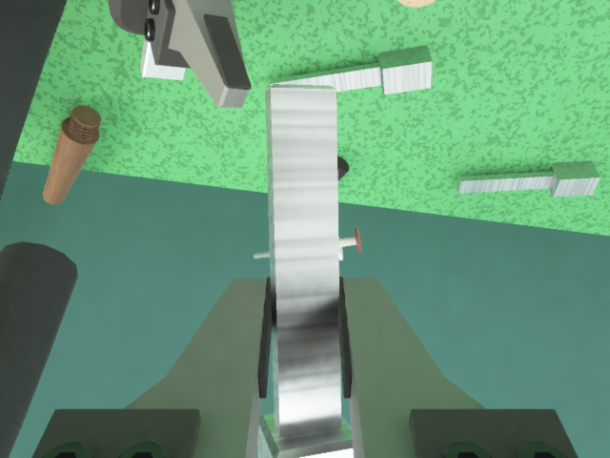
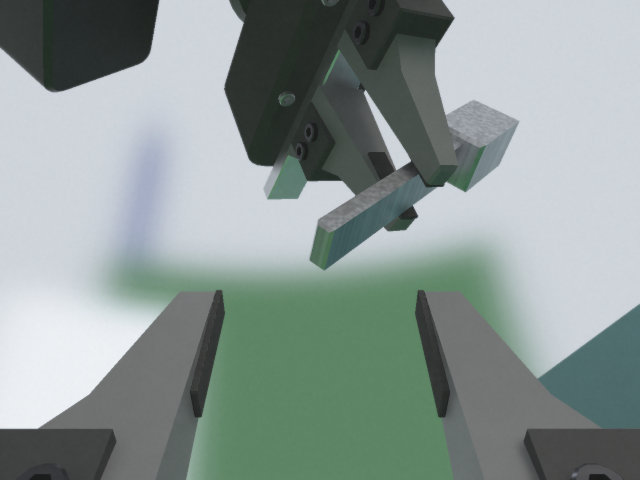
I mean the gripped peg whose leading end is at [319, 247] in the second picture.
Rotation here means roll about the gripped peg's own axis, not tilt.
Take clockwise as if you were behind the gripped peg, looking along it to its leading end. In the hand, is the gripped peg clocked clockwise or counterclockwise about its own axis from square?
Clockwise
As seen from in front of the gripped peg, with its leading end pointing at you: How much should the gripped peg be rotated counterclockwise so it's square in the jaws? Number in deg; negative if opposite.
-16.0
